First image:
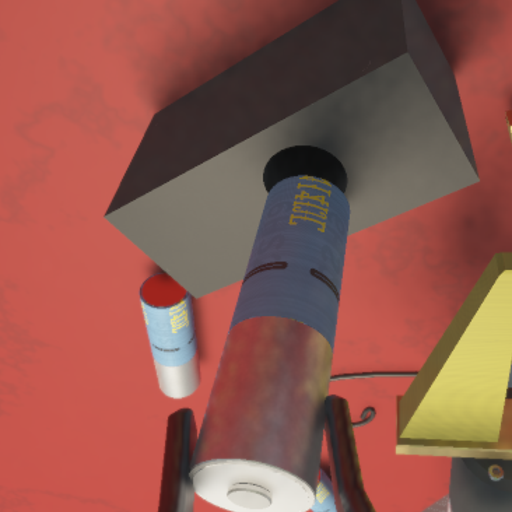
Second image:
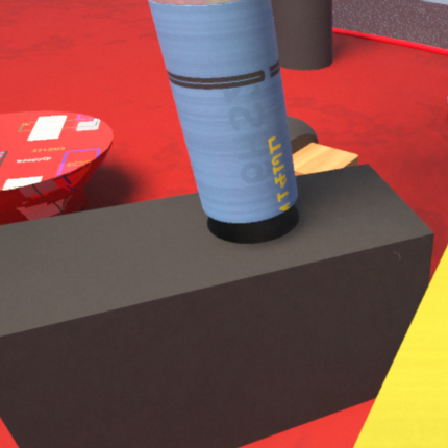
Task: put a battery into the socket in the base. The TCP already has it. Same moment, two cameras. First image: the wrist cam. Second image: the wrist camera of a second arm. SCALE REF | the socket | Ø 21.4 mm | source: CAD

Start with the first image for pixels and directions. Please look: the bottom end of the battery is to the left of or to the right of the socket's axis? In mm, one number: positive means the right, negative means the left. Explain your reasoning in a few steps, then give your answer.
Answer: Leading end at (308, 208), socket at (305, 180)
Gap along the axis ≈ 7.1 mm
Pushed straight in, it lands at (309, 190)
Its miss has a component of 6.0 px to the right
Scale that way ≈ 3.93 px/mm
Offset = 6.0 / 3.93 = 1.5 mm
So: 1.5
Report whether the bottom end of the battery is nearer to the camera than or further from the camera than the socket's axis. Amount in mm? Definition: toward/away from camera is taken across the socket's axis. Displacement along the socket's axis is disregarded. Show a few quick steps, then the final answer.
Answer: The first image: leading end at (308, 208), socket at (305, 180)
The second image: leading end at (251, 199), socket at (254, 218)
Let g be the gap along the axis, d the offset away from the first image's camera, and s the offset to the right in the first image
s ≈ 1.5 mm
In the first image it looks 6.8 mm out along the axis: 0.62 g + 0.79 d - 0.01 s = 6.8
In the second image it looks 4.2 mm out along the axis: 0.85 g - 0.46 d - 0.25 s = 4.2
Solving: g = 7.1 mm, d = 3.1 mm
So: further, 3.1 mm
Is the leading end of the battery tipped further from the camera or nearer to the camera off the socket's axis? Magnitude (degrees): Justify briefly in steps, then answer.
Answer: If it were straight, the battery would be seen about 41° from end-on
It's seen about 41° from end-on
Its rear end leans 41 - 41 = 0°
So: 0 deg
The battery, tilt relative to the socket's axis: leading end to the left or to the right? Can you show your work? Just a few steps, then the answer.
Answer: Leading end at (308, 208)
50 mm back along its center line: (272, 383)
If it were straight, that would be at (289, 385)
The difference has a component of 16.7 px to the left
At about 5.41 px/mm, that's 16.7 / 5.41 = 3.1 mm
Its rear end leans asin(3.1 / 50) = 4° that way, so its leading end points to the right
So: right
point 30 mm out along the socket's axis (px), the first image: (294, 266)
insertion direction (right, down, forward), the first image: [0.07, -0.68, 0.73]
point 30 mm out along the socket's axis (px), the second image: (238, 94)
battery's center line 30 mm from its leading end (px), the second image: (224, 64)
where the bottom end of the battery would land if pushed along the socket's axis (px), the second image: (254, 225)
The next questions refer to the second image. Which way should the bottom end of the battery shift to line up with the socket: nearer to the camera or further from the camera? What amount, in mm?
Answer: further, 3.4 mm
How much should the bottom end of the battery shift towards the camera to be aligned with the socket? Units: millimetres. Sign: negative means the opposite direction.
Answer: -3.4
